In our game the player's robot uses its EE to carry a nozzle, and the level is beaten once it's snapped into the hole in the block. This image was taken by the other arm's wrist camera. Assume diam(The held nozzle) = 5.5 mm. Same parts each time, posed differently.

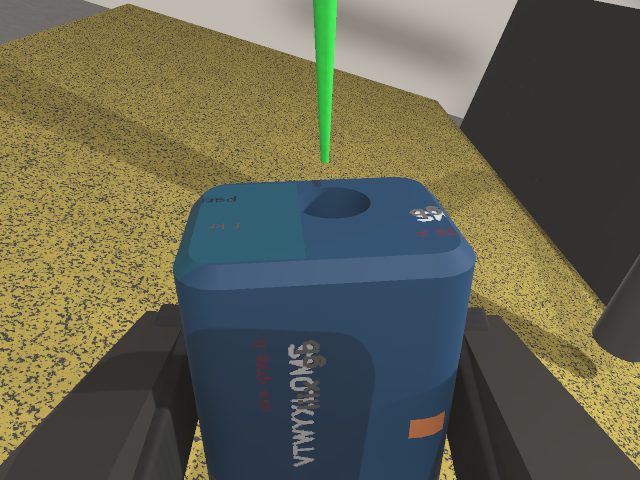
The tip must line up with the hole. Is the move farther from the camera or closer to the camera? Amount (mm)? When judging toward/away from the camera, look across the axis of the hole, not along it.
Closer, 2 mm
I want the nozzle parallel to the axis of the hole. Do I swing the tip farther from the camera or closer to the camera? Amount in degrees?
0°
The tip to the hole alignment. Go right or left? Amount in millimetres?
Right, 1 mm
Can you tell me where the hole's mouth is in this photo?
[332, 201]
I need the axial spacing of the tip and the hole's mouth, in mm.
5 mm

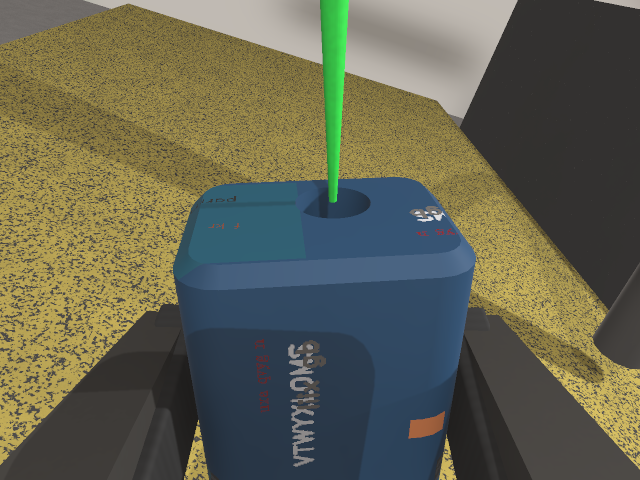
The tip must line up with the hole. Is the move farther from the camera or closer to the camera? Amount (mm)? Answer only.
0 mm
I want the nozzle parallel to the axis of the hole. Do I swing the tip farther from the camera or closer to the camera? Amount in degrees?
0°
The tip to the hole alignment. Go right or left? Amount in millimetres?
0 mm
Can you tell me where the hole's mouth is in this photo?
[332, 201]
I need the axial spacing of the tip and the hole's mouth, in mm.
0 mm

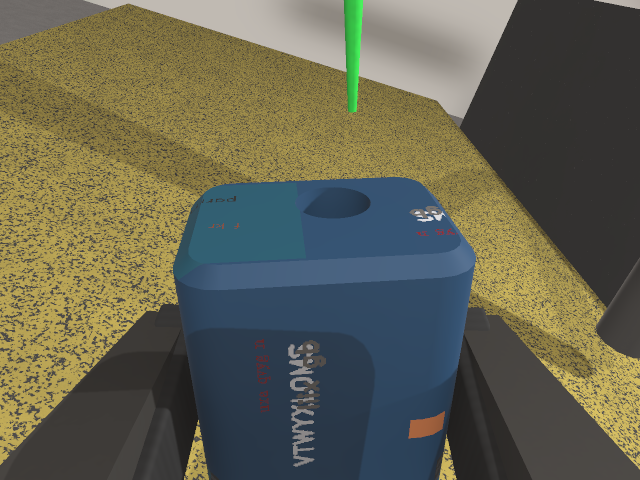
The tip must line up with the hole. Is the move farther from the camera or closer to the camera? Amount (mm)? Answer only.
0 mm
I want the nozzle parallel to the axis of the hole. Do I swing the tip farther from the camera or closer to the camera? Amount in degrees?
0°
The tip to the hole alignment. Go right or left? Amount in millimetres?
Left, 2 mm
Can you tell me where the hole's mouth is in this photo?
[332, 201]
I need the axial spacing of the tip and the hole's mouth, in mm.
13 mm

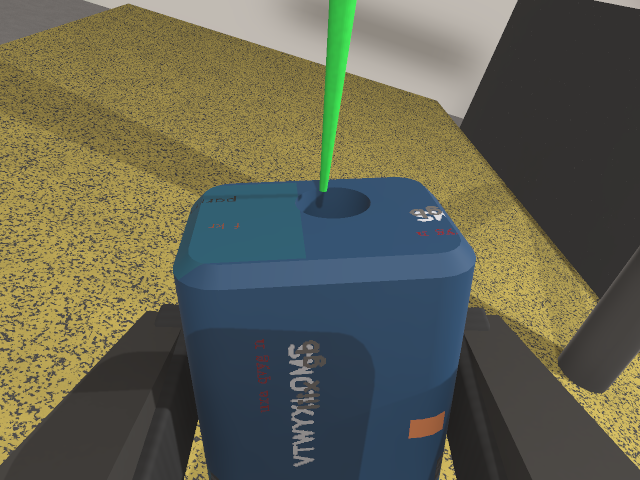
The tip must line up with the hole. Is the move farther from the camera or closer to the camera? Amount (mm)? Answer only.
Closer, 2 mm
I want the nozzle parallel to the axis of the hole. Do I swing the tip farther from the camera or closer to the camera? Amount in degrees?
Farther, 1°
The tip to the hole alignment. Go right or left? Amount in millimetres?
Right, 1 mm
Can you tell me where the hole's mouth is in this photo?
[332, 201]
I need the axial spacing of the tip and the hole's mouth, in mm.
1 mm

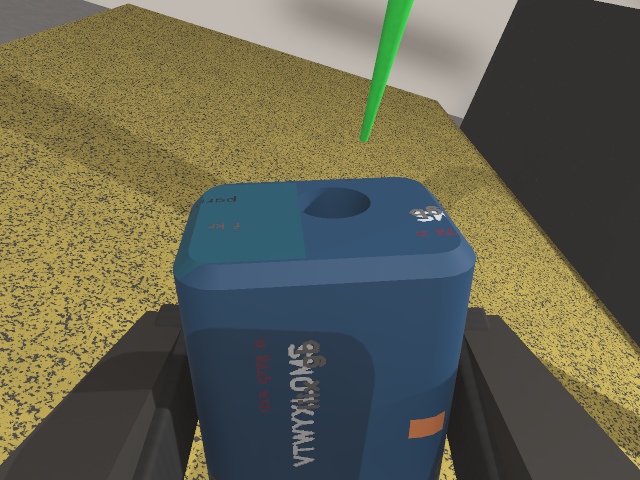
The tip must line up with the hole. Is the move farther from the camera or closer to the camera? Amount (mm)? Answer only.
Closer, 3 mm
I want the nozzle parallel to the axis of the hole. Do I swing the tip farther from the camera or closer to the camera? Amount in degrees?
Closer, 16°
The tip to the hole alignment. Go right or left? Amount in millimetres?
Left, 4 mm
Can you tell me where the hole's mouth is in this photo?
[332, 201]
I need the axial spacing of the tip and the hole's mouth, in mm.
8 mm

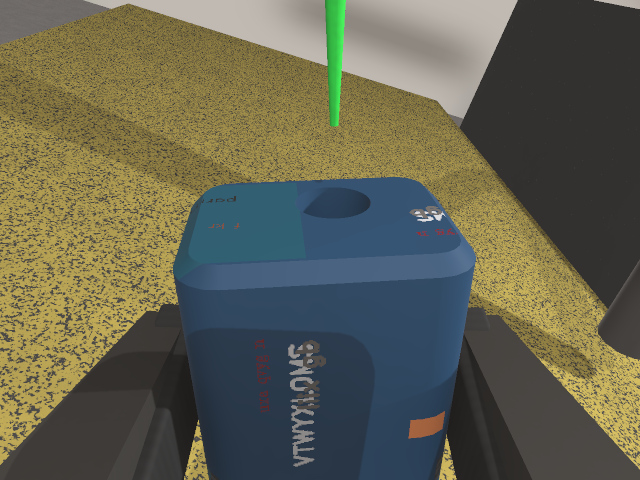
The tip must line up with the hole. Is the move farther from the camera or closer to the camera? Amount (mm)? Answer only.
Farther, 1 mm
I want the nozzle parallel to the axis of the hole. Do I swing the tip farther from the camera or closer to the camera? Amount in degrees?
0°
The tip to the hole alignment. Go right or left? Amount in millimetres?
0 mm
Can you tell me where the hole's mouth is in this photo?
[332, 201]
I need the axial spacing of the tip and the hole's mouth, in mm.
11 mm
